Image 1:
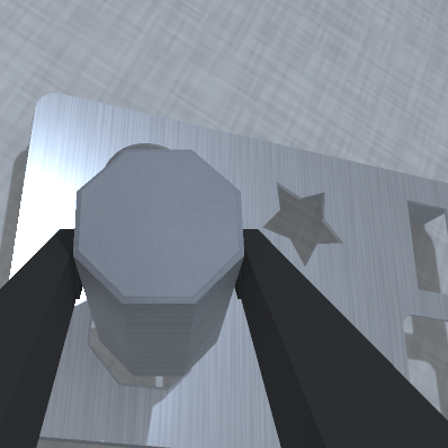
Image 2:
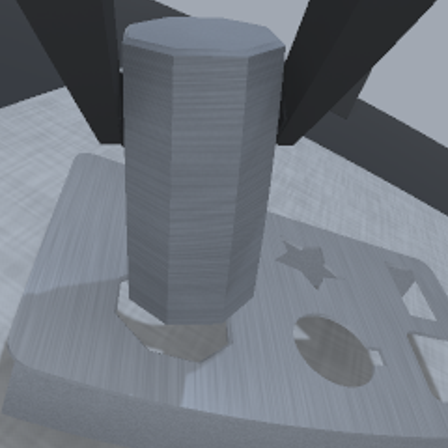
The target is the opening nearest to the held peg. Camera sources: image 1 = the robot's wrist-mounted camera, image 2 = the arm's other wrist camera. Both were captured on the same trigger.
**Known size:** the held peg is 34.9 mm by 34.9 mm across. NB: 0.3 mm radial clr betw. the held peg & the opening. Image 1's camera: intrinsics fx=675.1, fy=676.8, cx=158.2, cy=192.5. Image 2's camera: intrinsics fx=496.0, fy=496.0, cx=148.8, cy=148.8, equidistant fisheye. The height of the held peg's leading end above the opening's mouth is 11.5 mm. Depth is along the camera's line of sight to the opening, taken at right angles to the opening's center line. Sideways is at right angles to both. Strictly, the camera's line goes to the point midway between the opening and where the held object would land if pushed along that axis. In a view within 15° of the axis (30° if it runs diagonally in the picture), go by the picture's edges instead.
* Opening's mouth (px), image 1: (146, 327)
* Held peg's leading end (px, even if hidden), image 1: (158, 318)
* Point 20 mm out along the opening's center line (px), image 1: (168, 311)
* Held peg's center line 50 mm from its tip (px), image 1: (158, 260)
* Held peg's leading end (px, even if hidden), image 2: (189, 284)
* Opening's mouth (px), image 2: (175, 310)
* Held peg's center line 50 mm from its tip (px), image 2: (198, 125)
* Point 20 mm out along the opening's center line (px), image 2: (201, 263)
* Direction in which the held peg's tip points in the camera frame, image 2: [0.00, 0.90, 0.44]
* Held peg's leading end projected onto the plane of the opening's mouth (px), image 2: (175, 310)
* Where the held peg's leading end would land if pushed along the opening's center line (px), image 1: (146, 327)
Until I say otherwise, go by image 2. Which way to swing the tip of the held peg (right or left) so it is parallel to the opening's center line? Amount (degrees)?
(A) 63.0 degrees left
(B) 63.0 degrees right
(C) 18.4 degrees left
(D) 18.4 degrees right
C
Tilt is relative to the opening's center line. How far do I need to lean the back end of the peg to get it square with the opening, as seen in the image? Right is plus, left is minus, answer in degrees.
18.4°
